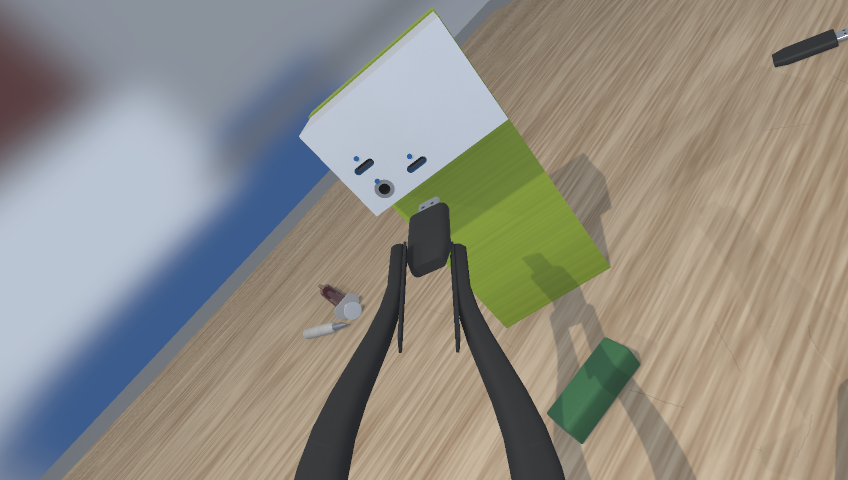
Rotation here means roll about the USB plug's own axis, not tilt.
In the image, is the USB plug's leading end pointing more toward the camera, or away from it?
Away

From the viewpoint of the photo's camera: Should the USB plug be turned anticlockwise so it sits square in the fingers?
No

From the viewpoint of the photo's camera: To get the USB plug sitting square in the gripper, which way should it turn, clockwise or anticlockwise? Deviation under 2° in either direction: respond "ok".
Clockwise

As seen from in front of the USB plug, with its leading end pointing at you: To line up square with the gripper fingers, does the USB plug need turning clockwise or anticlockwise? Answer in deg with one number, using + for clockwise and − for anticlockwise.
-30.7

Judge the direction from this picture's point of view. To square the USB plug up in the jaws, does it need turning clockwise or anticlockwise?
Clockwise
